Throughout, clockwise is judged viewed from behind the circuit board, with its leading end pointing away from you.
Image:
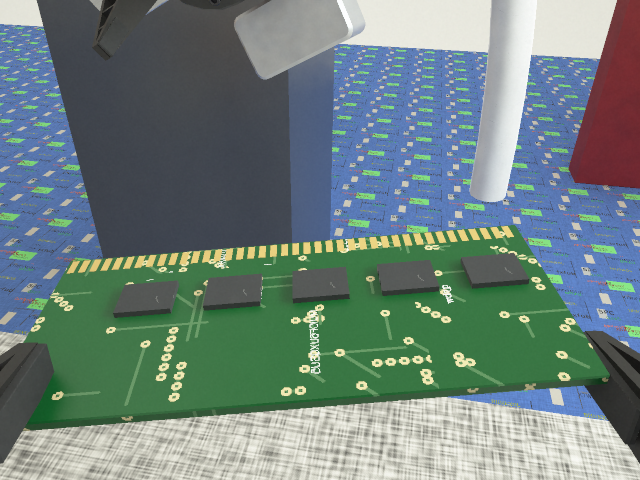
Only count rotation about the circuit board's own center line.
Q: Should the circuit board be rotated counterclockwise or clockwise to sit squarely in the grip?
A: Clockwise
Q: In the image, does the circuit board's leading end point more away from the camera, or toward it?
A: Away
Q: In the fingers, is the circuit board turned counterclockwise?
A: Yes
